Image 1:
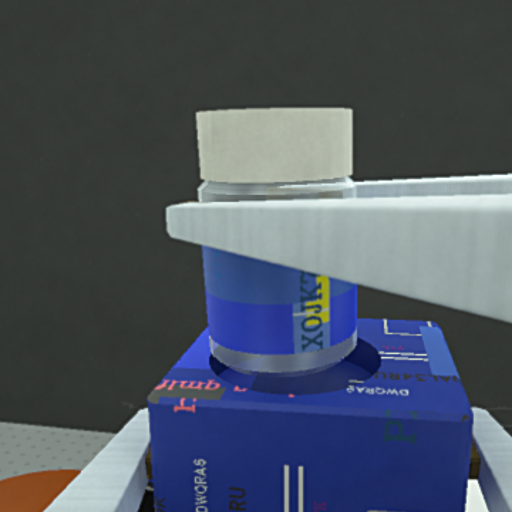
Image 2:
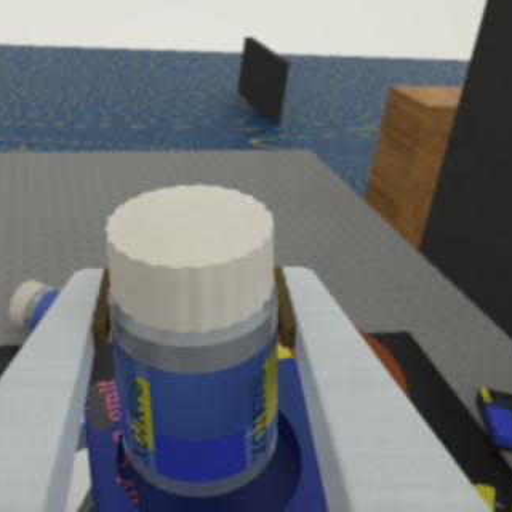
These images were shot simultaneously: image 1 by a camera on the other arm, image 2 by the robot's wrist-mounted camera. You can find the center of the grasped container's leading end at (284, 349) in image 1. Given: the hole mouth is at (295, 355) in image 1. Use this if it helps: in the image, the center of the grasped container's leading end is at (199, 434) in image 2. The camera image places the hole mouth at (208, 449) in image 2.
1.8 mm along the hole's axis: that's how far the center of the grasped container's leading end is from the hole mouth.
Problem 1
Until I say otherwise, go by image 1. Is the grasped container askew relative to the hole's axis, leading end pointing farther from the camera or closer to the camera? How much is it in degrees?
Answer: 1.0° farther

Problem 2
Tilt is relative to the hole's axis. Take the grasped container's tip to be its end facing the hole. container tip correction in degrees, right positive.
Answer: -2.0

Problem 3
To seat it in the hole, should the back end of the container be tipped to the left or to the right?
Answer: right

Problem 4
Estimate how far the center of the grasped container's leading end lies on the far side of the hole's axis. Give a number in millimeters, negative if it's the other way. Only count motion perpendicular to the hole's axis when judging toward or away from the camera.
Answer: -0.8

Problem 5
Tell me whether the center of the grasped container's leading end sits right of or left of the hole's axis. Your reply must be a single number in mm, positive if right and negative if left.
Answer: -2.5
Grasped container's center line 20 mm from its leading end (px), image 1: (280, 257)
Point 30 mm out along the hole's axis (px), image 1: (296, 216)
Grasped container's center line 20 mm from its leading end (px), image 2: (195, 354)
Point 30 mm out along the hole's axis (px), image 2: (208, 327)
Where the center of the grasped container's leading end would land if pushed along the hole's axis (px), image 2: (199, 441)
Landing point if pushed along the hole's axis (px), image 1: (284, 357)
